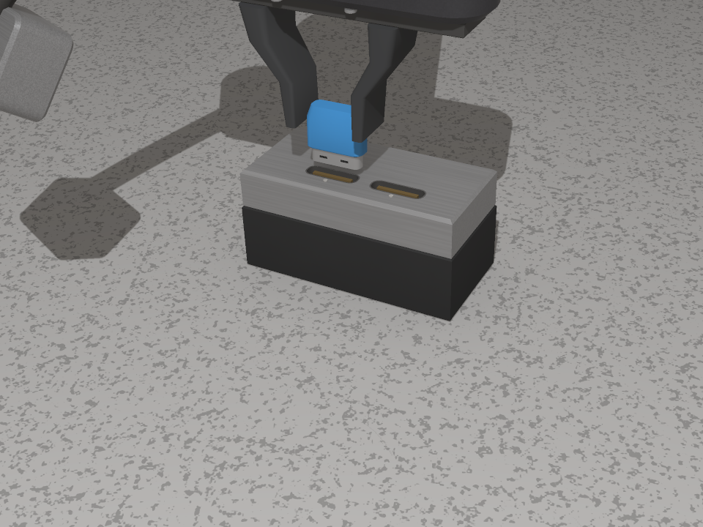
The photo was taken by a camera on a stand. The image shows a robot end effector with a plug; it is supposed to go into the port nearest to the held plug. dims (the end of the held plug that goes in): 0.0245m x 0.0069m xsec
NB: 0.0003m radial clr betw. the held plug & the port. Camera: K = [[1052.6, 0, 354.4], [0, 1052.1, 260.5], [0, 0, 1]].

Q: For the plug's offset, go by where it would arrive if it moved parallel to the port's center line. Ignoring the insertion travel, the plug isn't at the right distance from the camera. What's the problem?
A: It's too far from the camera.
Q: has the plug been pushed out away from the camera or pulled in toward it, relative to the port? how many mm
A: pushed out away from the camera, 3.1 mm
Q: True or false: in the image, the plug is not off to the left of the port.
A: True
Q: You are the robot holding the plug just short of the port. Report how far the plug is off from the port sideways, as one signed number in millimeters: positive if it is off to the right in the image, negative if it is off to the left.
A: +2.5 mm
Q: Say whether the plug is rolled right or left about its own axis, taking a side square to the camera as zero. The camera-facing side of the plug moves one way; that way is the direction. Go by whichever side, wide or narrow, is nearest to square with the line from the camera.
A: left
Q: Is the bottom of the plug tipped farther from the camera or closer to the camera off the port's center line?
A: closer
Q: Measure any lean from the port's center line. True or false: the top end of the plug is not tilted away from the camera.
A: False
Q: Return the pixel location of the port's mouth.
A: [332, 174]
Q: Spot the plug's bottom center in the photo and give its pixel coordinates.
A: [337, 162]
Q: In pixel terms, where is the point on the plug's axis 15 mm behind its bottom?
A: [336, 132]
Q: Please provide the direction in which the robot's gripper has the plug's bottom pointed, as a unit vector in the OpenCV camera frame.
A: [0.01, 0.85, 0.52]
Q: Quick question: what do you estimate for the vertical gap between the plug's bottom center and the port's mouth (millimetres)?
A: 4.1
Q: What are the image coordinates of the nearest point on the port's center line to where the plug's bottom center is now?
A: [332, 166]
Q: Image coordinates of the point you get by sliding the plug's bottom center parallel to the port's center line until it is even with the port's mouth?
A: [337, 170]
